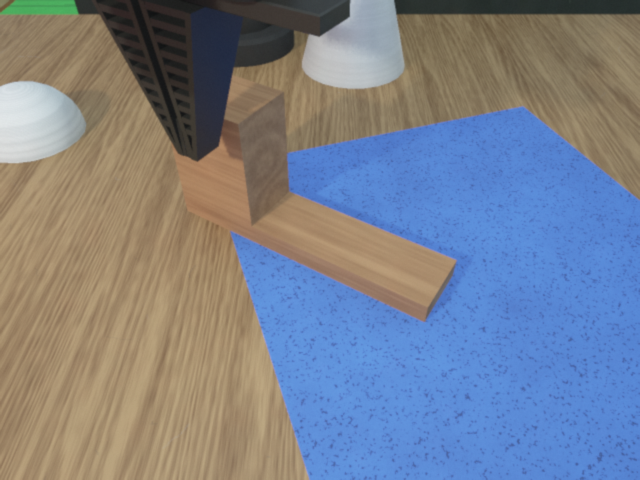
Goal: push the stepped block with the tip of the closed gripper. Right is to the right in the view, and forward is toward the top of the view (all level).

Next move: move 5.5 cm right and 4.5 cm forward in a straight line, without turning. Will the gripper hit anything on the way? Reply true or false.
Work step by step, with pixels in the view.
Path of the gripper's tip: (198, 150) to (328, 95)
Height above the table: 6.7 cm to 6.7 cm
After 1.3 cm, a finger hits the stepped block at (230, 121).
Answer: true
